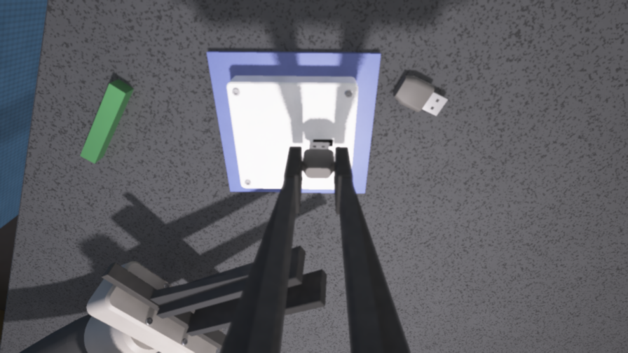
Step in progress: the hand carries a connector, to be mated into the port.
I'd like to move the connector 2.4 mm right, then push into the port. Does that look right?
No. Tilt the connector's back end 2.5 deg closer to the camera, pivoting on its tip. Then make that move, and slide it straight in.

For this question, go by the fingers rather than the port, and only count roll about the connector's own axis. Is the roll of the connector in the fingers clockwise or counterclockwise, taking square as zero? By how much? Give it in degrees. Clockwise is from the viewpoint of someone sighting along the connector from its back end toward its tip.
0.0 deg
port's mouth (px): (323, 142)
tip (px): (319, 145)
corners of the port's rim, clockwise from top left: (313, 139), (333, 139), (332, 146), (313, 146)
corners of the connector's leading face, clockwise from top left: (309, 141), (328, 142), (328, 148), (309, 148)
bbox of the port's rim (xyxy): [313, 139, 333, 146]
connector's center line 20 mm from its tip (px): (318, 162)
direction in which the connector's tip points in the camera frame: [0.03, -0.57, 0.82]
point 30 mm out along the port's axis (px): (323, 167)
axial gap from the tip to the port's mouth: 3.5 mm
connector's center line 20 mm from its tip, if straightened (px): (318, 161)
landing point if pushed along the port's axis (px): (319, 142)
